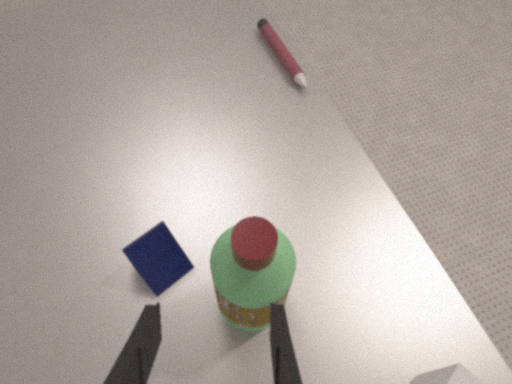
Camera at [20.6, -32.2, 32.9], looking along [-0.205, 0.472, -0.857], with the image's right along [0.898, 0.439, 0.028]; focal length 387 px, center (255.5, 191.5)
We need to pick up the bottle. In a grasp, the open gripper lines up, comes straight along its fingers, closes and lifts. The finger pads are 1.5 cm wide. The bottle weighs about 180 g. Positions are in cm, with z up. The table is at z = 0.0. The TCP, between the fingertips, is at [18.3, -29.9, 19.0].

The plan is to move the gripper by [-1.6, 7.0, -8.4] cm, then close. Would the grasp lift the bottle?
Yes.

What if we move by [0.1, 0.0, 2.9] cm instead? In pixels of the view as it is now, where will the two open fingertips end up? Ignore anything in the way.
[145, 298] and [278, 298]

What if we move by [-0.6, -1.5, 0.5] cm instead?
[115, 351] and [233, 351]

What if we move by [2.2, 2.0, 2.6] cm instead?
[242, 274] and [366, 274]

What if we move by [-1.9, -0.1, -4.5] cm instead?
[142, 325] and [225, 325]
